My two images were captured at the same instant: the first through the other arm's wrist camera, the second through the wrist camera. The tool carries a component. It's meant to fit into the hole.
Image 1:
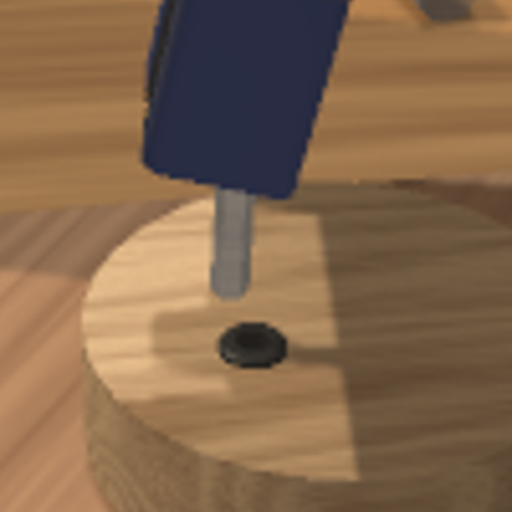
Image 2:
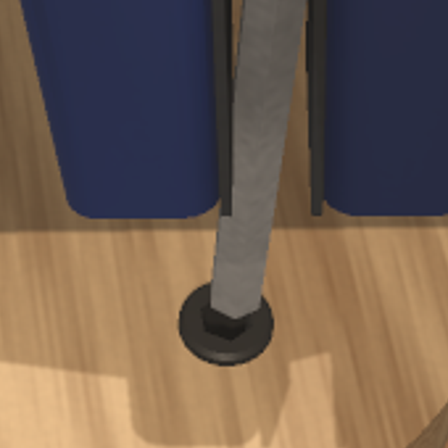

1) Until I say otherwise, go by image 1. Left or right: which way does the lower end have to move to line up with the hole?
right
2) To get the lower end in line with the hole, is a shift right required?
yes
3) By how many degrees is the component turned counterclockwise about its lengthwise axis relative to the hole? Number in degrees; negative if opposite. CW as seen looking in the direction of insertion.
-10
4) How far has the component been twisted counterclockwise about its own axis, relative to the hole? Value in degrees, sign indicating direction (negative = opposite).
-10
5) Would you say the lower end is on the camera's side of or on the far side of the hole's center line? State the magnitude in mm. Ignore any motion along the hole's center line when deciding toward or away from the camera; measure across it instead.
0.4 mm to the camera's side
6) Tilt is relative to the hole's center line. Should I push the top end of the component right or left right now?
Left
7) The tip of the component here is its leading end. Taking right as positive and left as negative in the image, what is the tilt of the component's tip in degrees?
-2°
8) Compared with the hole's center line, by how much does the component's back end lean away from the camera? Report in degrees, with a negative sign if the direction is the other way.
-2
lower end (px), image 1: [229, 290]
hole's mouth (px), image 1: [252, 340]
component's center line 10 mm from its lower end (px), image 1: [234, 212]
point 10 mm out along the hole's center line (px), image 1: [254, 263]
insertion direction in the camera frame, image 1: [0.05, 0.70, 0.71]
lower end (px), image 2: [234, 298]
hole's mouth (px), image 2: [226, 317]
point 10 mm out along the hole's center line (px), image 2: [232, 244]
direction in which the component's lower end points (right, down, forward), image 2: [-0.10, 0.53, 0.84]
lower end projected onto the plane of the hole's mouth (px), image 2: [230, 345]
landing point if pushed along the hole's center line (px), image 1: [228, 341]
